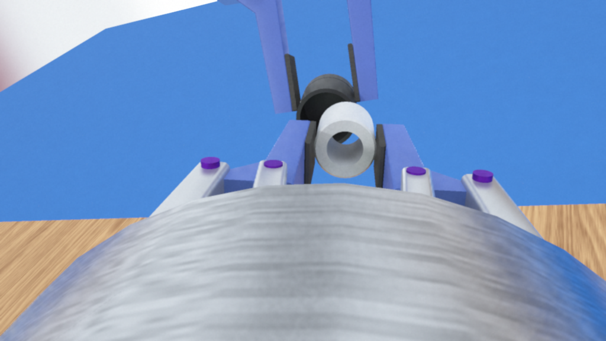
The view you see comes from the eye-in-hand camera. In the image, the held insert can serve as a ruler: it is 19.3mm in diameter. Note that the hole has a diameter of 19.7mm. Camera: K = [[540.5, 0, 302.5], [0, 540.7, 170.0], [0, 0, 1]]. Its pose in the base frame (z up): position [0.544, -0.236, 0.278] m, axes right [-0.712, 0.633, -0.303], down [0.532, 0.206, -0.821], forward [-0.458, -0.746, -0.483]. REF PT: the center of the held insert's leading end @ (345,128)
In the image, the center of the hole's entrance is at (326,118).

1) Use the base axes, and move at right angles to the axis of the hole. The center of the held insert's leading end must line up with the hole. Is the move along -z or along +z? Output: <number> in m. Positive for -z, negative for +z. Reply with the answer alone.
-0.0027

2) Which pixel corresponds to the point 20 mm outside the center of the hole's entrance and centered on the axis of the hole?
(323,134)

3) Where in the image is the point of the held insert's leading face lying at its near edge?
(349,102)

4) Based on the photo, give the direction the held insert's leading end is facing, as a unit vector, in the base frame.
[-0.66, -0.71, -0.22]

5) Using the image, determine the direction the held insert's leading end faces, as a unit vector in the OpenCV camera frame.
[0.09, -0.31, 0.95]

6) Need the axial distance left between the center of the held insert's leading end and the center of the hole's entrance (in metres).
0.0109

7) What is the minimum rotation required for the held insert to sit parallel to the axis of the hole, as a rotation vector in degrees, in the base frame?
[-2, 2, -1]

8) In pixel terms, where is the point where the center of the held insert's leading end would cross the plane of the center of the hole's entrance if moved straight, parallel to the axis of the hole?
(346,120)

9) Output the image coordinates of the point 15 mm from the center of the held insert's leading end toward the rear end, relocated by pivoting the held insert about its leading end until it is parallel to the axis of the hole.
(345,141)

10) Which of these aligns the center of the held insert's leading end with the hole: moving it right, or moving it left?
left
